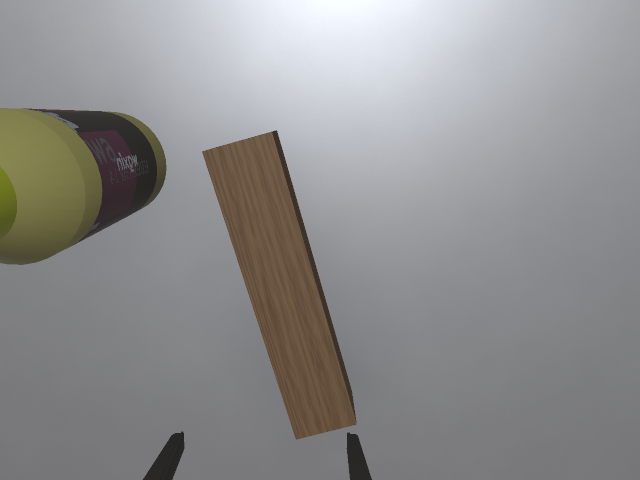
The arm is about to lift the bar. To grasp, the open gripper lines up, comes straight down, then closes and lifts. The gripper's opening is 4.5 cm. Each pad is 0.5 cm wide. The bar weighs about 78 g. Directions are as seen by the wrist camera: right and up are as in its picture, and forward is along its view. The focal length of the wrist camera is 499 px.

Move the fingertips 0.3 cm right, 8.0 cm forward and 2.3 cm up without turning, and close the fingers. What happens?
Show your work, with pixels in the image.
Open fingertips: (241, 314) and (344, 315)
Their height above the table: 3.6 cm
Way in: clear.
Between the pads: nothing. They close 0.6 cm short of it.
Answer: The fingers miss it, and close on air.
